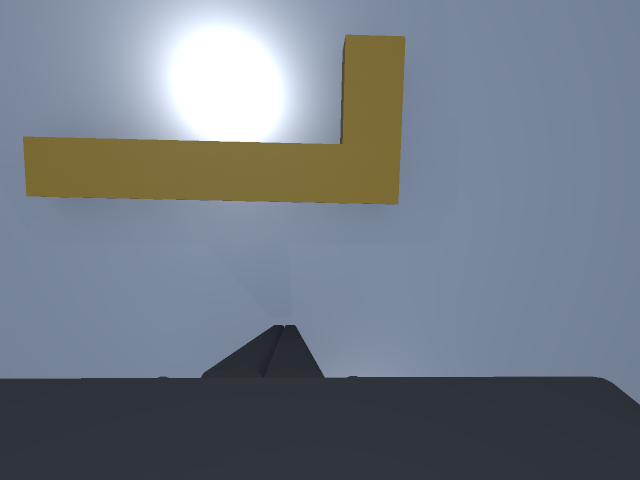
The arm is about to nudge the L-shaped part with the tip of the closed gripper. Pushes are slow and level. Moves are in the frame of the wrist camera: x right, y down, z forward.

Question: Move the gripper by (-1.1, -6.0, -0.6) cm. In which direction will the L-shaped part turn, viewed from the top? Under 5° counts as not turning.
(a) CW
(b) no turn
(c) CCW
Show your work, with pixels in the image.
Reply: The push goes from (284, 334) to (247, 151).
In the image, it goes mostly up.
The center of mass is at (251, 156).
The push's line passes through the center of mass.
Pushing up, through the center of mass, slides it with almost no turn.
Answer: b

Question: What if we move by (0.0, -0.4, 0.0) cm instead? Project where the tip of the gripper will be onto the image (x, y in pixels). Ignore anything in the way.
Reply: (283, 322)

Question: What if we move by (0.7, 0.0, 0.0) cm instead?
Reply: (306, 334)

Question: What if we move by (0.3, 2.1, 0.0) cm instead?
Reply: (292, 396)
